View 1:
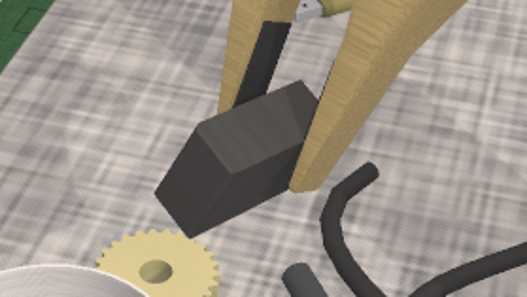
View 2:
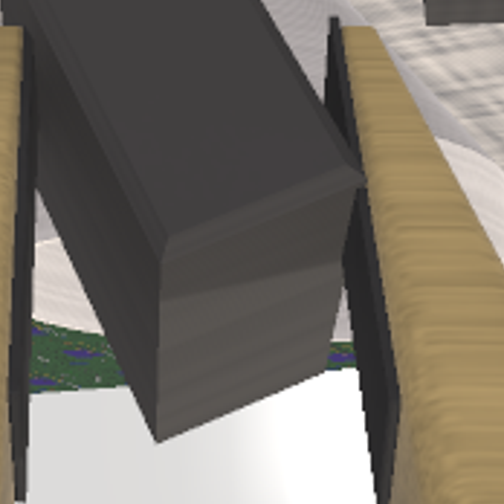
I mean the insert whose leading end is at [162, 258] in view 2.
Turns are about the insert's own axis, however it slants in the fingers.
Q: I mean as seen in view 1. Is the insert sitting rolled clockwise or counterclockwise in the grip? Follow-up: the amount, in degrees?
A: Clockwise, 24°

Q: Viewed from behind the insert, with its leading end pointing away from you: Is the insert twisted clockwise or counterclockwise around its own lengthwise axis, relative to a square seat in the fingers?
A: Counterclockwise

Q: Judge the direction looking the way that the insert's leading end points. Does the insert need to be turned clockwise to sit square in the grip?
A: Yes

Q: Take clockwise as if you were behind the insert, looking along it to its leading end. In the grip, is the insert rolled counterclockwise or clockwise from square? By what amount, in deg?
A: Counterclockwise, 24°
